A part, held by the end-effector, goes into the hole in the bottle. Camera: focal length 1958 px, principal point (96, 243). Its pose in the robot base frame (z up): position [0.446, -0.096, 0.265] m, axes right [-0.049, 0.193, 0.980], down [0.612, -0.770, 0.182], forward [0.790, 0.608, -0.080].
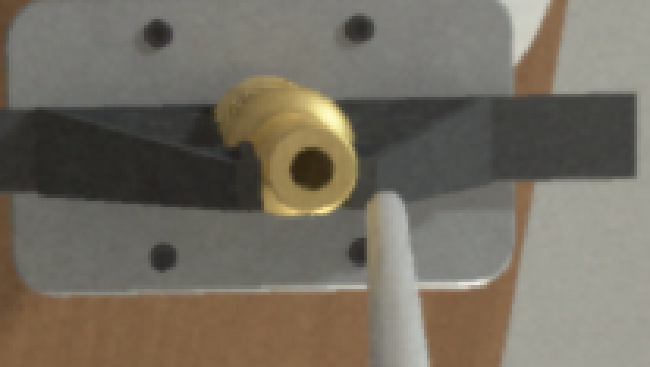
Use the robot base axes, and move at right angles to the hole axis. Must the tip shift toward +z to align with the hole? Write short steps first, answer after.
Move to the right ≈ -7.4 mm, along [-0.06, 0.18, 0.98]
Move toward the bottom of the picture ≈ -3.9 mm, along [0.70, -0.70, 0.17]
z: -7.4 × 0.98 + -3.9 × 0.17 = -7.9 mm
Answer: no
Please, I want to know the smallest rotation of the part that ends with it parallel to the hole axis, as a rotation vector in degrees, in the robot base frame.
[-4, 4, -4]
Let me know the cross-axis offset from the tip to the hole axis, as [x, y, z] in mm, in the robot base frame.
[-2.2, 1.4, -7.9]
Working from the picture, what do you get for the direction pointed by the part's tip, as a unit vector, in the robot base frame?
[0.67, 0.74, 0.02]
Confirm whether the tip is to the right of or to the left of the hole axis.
right
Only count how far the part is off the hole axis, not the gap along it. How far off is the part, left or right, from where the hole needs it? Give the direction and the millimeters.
7.4 mm right
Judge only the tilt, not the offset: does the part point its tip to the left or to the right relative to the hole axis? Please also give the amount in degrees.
right, 7 degrees
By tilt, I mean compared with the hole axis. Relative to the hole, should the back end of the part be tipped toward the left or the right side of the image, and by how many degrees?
Toward the right side, 7 degrees
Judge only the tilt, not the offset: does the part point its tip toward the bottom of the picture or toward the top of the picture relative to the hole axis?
up
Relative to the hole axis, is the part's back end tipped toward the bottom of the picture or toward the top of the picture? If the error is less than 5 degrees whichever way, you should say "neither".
neither
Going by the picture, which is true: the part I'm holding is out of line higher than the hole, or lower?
lower
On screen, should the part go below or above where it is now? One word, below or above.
above
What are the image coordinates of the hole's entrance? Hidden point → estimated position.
(311, 169)
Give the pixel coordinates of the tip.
(385, 211)
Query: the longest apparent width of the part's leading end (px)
39 px
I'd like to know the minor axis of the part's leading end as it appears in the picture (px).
38 px
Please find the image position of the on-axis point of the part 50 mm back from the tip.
(391, 288)
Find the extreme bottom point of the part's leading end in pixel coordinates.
(385, 230)
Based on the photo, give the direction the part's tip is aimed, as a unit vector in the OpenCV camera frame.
[0.13, -0.16, 0.98]
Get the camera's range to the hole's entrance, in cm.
23.8 cm
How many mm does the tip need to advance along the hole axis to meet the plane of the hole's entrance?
Can't tell exactly from nearly end-on: about 0 to 20 mm. A side view would help.
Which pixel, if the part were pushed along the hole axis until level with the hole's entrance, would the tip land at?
(372, 201)
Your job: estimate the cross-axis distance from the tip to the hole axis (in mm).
8.4 mm
